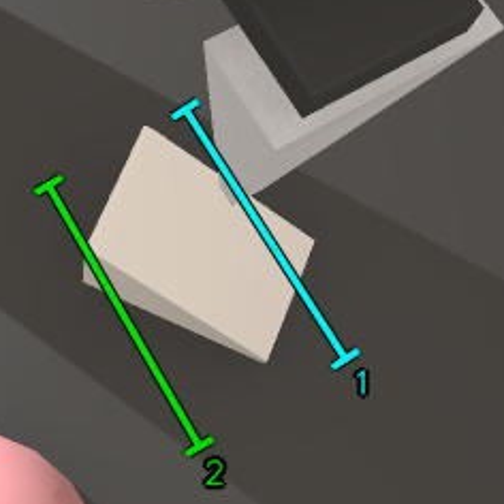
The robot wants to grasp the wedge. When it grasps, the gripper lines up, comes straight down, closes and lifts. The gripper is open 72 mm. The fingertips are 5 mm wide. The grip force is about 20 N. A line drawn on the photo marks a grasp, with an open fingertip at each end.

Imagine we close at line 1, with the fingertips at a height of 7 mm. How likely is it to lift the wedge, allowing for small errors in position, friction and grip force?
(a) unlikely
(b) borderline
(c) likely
a
